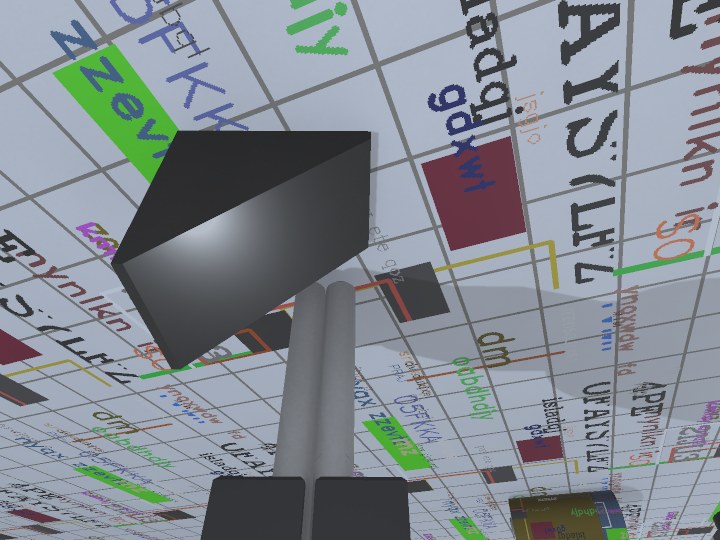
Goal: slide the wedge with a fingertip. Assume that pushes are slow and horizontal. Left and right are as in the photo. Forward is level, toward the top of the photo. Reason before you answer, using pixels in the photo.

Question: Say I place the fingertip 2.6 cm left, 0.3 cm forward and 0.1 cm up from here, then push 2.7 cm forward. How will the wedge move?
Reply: Center of mass: [248, 229]
Path: [238, 293] to [217, 225]
Looking along the push, its line passes 1.0 cm left of the center of mass.
Pushing on the left turns it clockwise.
Answer: It slides, and turns clockwise by about 25° (seen from above).
